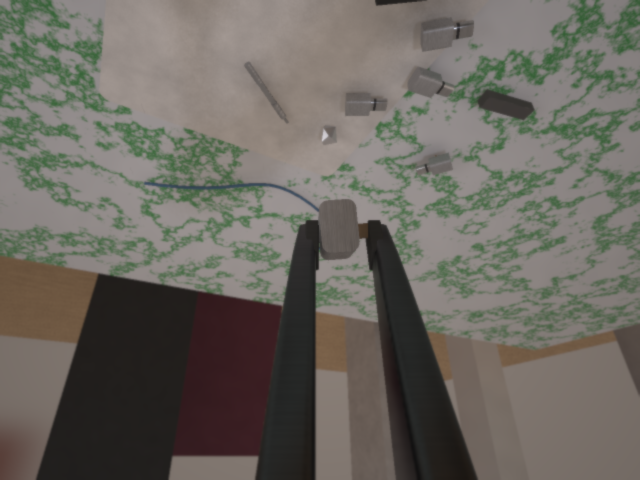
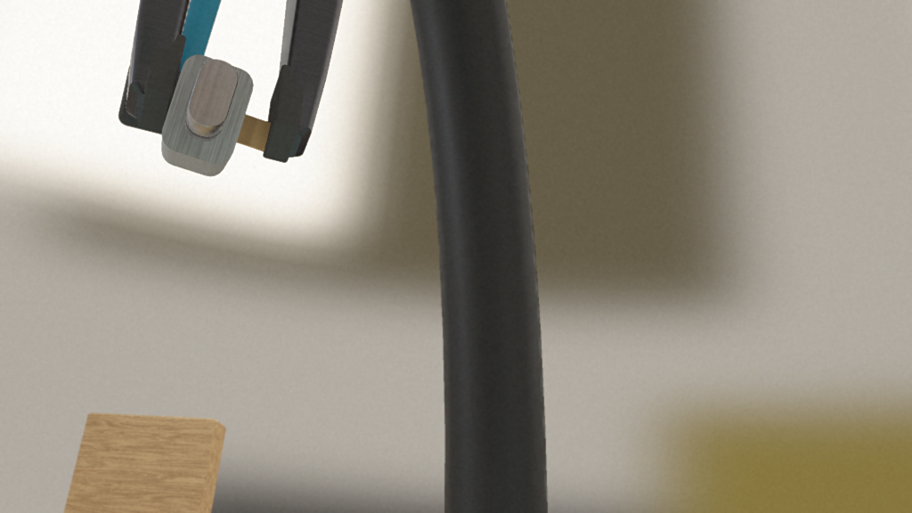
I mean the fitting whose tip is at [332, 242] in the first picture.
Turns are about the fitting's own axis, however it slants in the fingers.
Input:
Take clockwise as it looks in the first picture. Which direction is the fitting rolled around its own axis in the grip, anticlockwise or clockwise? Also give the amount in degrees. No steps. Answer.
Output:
Anticlockwise, 5°

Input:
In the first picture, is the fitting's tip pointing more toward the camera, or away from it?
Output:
Away

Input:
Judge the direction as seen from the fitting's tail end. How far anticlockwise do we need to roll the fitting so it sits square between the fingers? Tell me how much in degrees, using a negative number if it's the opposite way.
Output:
-5
